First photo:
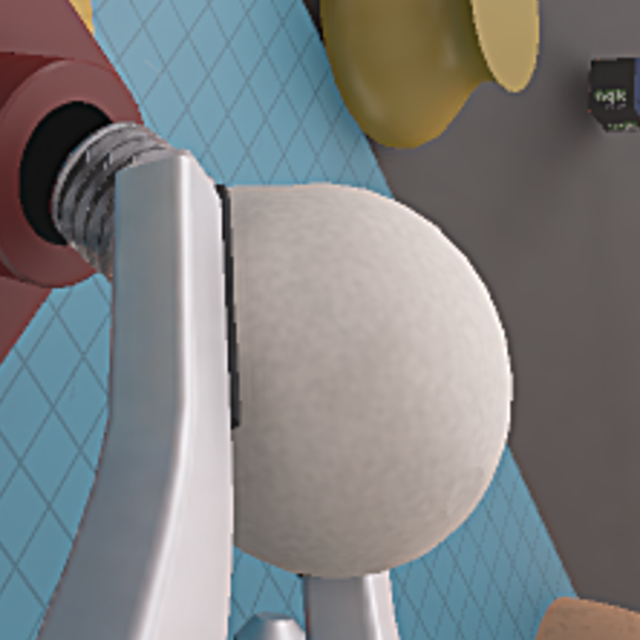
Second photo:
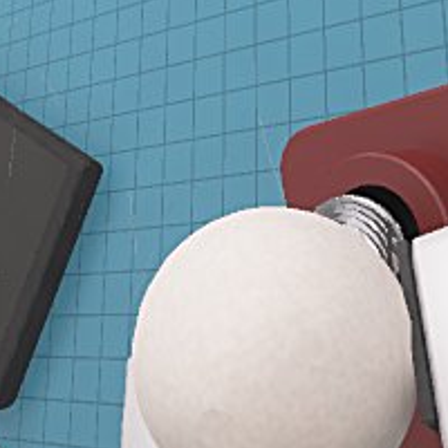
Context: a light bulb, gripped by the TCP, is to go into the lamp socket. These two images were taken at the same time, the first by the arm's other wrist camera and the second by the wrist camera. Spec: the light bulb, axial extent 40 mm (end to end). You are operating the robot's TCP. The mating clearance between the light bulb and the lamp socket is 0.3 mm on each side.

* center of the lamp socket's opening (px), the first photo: (72, 172)
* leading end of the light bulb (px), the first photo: (104, 180)
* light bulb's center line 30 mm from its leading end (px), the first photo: (353, 395)
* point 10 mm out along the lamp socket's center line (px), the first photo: (153, 187)
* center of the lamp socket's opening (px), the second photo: (373, 238)
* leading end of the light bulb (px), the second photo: (356, 242)
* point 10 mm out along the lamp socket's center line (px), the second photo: (326, 246)
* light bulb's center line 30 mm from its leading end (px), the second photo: (263, 369)
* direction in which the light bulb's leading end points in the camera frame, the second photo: [0.39, -0.11, 0.91]
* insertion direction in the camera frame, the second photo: [0.65, 0.11, 0.75]
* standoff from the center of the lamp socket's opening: 4.1 mm
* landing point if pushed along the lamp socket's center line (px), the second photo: (374, 239)
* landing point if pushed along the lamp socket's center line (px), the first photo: (72, 174)
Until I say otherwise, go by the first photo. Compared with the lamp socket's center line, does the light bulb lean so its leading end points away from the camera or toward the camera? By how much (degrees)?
0.0 degrees
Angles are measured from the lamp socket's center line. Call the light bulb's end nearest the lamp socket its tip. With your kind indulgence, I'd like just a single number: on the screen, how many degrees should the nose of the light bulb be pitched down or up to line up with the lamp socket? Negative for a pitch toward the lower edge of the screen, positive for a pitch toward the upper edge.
-21.6°
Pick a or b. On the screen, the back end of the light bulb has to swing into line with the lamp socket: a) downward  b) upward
b
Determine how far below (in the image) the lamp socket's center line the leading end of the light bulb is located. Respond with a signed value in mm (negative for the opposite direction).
0.2
